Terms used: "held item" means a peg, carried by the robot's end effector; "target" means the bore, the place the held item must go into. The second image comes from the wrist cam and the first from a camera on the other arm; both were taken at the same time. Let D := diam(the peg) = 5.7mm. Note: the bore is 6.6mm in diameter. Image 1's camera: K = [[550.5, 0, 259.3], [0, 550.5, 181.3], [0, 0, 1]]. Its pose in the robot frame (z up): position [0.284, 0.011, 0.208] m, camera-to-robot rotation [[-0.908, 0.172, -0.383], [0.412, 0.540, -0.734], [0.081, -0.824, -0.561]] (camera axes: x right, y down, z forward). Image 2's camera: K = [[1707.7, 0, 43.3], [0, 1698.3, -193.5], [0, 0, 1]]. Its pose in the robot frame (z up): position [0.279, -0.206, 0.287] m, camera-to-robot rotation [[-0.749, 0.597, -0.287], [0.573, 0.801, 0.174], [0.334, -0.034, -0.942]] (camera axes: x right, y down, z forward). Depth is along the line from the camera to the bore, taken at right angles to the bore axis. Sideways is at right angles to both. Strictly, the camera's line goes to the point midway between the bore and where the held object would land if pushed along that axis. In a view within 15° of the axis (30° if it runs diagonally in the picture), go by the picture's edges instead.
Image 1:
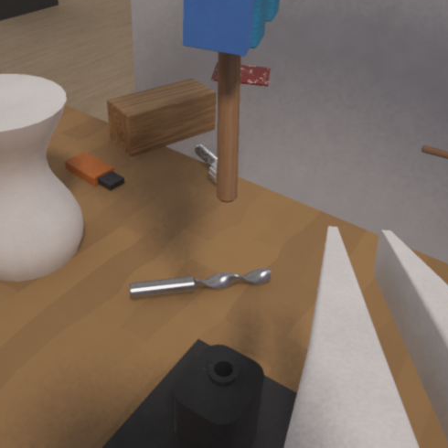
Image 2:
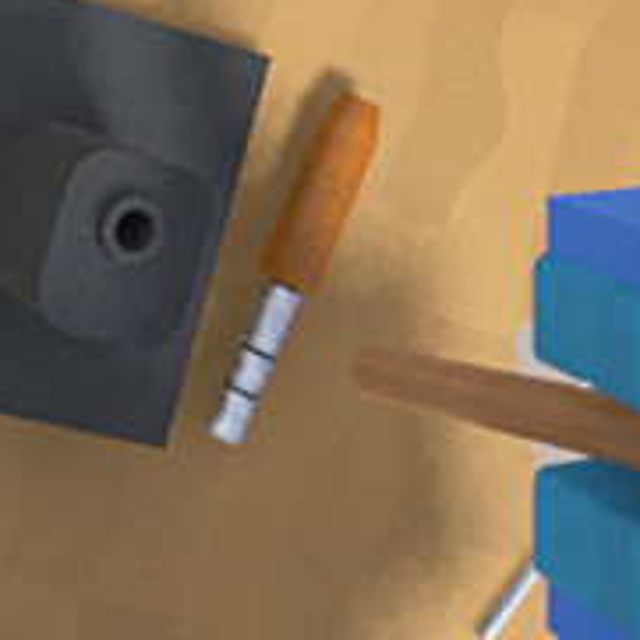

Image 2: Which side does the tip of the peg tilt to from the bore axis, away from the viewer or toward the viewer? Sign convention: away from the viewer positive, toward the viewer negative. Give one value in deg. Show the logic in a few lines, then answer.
If it were straight, the peg would be seen about 34° from end-on
It's seen about 26° from end-on
Its back end leans 34 - 26 = 8° toward the viewer, so its tip points away from the viewer
Answer: 8
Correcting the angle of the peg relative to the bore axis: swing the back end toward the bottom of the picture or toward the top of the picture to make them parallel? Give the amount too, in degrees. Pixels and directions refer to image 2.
down, 7 degrees
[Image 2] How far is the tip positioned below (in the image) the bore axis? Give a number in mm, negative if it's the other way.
1.7
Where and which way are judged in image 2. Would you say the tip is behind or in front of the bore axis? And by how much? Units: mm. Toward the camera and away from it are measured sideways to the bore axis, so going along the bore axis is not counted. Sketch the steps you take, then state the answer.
Image 2: tip at [371, 370], bore at [135, 230]
Image 1: tip at [226, 199], bore at [223, 368]
Let g be the gap along the axis, d the offset away from image 2's camera, and s the offset downward in image 2
s ≈ 1.7 mm
In image 2 it looks 30.1 mm out along the axis: 0.43 g + 0.9 d - 0.01 s = 30.1
In image 1 it looks 44.1 mm out along the axis: 0.6 g - 0.54 d - 0.59 s = 44.1
Solving: g = 73.6 mm, d = -1.7 mm
Answer: in front, 1.7 mm
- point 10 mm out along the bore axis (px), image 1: [224, 350]
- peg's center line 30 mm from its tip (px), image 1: [228, 92]
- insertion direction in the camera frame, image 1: [-0.08, 0.82, 0.56]
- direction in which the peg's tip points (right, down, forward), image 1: [-0.04, 0.92, 0.40]
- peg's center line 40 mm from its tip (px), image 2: [565, 416]
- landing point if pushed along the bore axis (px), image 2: [121, 236]
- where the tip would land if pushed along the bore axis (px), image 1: [216, 368]
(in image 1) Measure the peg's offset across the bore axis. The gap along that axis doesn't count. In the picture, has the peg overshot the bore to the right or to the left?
It has overshot to the left.
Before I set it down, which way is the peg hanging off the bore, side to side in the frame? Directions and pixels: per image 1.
Left
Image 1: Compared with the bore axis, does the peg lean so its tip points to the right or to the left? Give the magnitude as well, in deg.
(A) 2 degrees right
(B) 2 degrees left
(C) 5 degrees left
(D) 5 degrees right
A
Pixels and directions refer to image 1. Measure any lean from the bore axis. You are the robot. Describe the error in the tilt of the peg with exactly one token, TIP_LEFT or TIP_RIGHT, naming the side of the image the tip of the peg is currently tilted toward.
TIP_RIGHT
